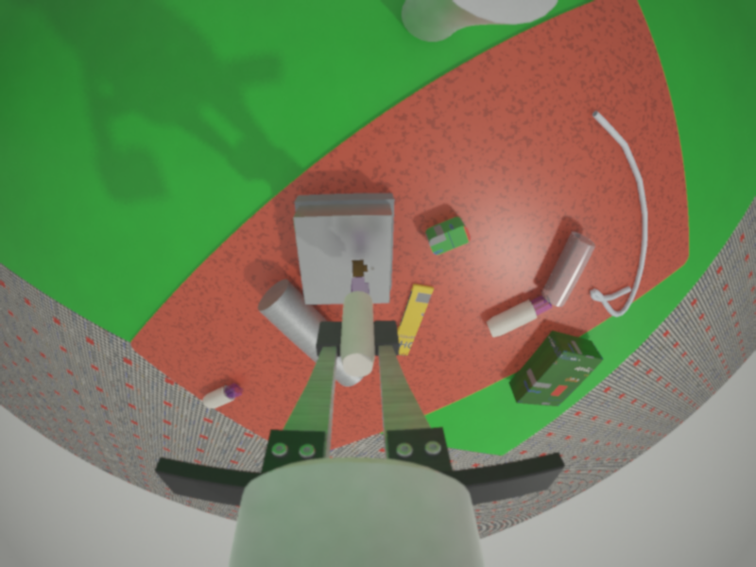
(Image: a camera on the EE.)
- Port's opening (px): (358, 268)
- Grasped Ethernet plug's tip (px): (358, 286)
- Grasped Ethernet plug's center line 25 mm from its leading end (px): (358, 318)
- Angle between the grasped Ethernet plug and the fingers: 7°
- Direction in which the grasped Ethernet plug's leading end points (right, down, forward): [-0.04, -0.57, 0.82]
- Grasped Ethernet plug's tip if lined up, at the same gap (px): (357, 289)
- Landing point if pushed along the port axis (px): (358, 265)
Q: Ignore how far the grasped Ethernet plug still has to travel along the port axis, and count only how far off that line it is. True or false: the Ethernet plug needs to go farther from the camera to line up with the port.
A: True
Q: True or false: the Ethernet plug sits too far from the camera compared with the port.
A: False
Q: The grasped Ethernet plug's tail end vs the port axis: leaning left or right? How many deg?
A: 0°
